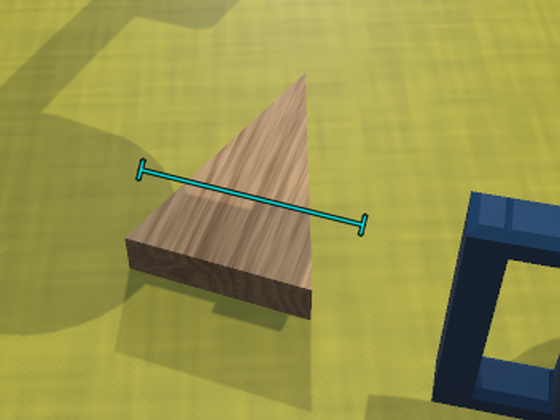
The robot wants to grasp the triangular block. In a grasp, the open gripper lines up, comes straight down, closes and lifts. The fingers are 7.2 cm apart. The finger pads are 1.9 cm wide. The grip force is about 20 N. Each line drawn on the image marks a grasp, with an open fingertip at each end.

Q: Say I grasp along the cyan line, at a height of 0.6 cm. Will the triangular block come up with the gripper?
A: Yes
